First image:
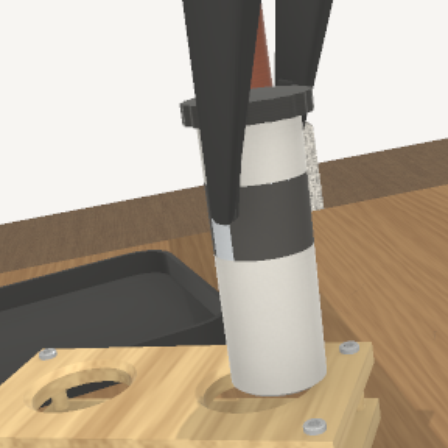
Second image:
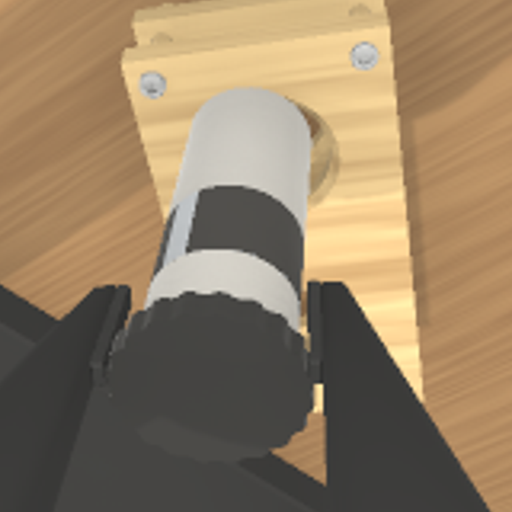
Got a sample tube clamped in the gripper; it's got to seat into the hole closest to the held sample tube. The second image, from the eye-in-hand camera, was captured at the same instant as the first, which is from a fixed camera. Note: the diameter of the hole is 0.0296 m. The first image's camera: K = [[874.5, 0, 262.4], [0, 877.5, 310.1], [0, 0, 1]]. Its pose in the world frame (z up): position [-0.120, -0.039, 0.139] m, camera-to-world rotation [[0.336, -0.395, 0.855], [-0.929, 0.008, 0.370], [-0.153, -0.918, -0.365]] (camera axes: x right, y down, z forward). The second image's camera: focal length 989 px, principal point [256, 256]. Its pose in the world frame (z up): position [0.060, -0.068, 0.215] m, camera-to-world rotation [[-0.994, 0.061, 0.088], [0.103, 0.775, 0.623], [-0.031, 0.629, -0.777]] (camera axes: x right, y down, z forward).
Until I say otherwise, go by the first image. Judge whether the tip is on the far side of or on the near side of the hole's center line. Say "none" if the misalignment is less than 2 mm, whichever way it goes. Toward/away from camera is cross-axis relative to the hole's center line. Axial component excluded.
none
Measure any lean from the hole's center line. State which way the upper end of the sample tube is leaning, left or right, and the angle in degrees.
Right, 2 degrees
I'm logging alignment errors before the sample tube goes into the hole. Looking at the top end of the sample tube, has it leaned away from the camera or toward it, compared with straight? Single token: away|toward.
away
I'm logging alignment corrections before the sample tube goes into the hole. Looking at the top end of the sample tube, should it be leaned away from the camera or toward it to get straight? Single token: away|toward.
toward
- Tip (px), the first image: [279, 377]
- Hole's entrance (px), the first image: [255, 382]
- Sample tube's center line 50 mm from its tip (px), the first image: [258, 197]
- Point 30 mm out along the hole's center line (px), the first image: [237, 280]
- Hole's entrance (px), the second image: [263, 162]
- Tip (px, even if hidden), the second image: [250, 139]
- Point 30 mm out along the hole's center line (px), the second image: [259, 247]
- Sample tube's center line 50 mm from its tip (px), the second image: [226, 288]
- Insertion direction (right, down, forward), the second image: [0.03, -0.63, 0.78]
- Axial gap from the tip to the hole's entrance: 0.7 mm
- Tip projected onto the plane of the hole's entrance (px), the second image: [250, 137]
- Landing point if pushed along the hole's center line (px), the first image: [279, 379]
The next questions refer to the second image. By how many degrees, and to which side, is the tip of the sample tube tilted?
3° to the right
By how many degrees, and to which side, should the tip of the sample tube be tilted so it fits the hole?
3° to the left
